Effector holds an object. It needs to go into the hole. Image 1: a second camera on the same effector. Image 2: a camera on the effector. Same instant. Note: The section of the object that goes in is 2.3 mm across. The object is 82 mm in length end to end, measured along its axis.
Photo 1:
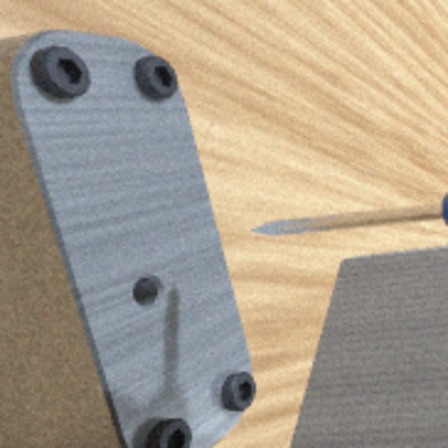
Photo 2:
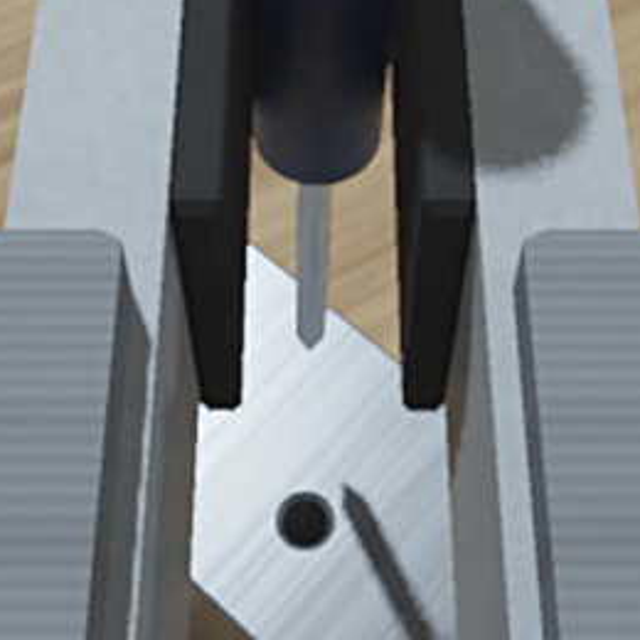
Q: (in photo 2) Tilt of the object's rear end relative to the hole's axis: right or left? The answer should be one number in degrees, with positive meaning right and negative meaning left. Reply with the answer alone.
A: 1

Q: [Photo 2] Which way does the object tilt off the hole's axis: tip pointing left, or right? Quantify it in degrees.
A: left, 1 degree

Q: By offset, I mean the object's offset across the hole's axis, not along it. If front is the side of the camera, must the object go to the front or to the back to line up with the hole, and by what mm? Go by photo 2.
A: To the front, 9.0 mm.

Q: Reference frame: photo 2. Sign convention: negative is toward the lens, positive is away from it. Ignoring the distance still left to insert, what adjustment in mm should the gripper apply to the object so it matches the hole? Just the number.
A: -9.0
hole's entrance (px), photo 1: [148, 291]
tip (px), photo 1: [251, 230]
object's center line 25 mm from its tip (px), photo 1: [421, 213]
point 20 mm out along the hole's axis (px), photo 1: [285, 277]
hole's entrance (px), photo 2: [305, 520]
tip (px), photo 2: [309, 350]
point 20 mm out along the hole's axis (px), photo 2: [302, 420]
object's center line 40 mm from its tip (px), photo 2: [320, 33]
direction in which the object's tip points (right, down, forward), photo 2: [-0.02, 0.59, 0.80]
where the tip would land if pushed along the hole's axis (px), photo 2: [310, 412]
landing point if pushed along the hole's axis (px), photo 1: [177, 239]
